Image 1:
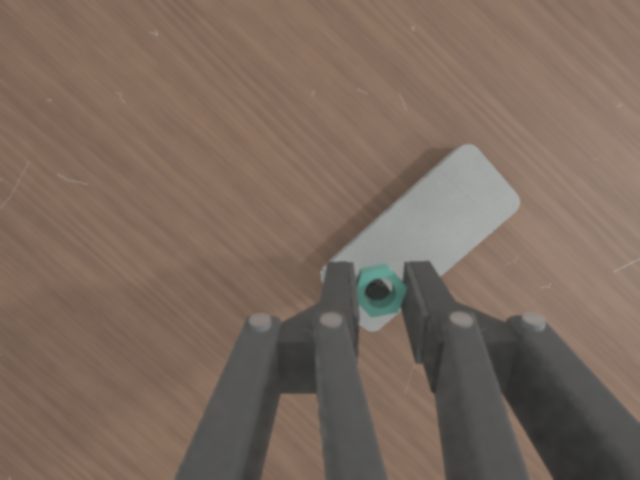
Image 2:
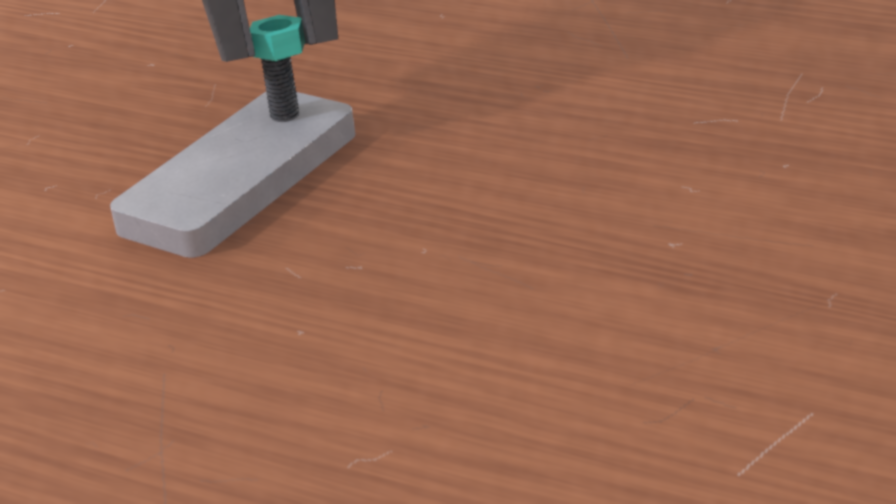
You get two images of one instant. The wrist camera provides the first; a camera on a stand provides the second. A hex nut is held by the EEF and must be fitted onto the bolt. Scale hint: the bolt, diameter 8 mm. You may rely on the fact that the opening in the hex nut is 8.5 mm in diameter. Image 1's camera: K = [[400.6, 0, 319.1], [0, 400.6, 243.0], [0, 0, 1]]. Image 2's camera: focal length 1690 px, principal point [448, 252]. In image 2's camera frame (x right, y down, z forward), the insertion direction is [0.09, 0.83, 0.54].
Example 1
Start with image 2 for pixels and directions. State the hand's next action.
Tilt the hex nut's back end 5° toward the viewer, pivoting on its leading end. Shift the hex nut 0.1 cm to the left and 0.3 cm away from the viewer. Then slide it straight on.
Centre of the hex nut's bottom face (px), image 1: [377, 286]
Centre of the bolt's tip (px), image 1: [379, 298]
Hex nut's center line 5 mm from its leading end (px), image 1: [379, 291]
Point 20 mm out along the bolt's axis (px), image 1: [390, 316]
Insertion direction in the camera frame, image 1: [0.02, -0.09, 1.00]
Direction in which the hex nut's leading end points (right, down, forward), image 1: [0.02, -0.17, 0.99]
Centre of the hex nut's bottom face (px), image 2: [279, 50]
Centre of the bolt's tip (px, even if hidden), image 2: [274, 47]
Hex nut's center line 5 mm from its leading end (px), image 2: [276, 31]
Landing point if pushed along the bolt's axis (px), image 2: [279, 52]
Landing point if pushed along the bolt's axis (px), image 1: [376, 286]
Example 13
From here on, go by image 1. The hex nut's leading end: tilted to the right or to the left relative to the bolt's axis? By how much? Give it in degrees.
0°
